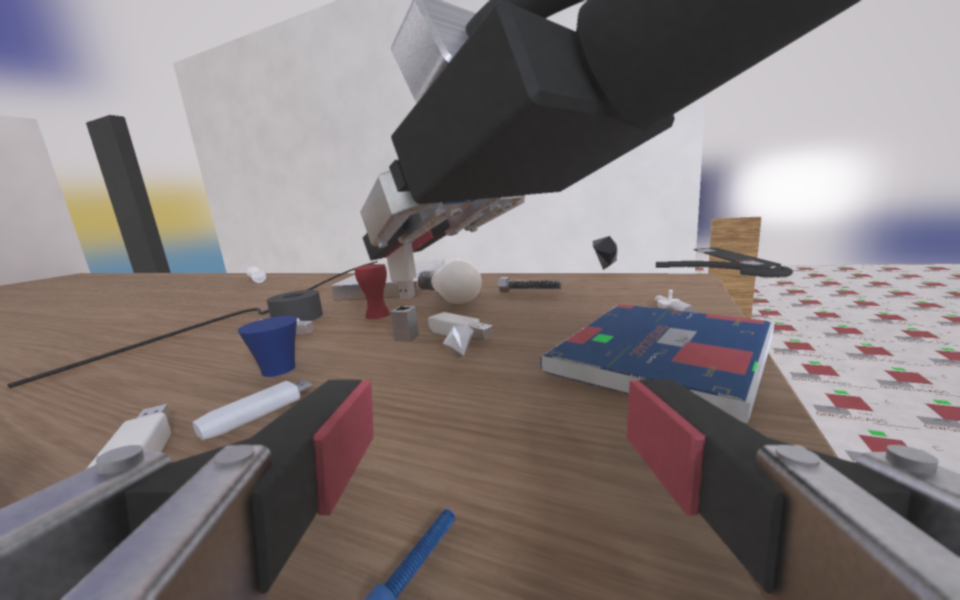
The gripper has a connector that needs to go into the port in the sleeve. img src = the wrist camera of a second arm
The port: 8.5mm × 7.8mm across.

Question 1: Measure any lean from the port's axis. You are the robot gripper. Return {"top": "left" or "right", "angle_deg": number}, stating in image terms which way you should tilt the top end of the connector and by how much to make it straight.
{"top": "right", "angle_deg": 1.8}
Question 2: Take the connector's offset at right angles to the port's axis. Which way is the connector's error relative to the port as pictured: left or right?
Right
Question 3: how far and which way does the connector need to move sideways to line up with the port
3.4 mm left
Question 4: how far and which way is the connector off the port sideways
3.4 mm right
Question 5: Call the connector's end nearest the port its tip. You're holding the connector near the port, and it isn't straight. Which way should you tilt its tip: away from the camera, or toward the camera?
toward
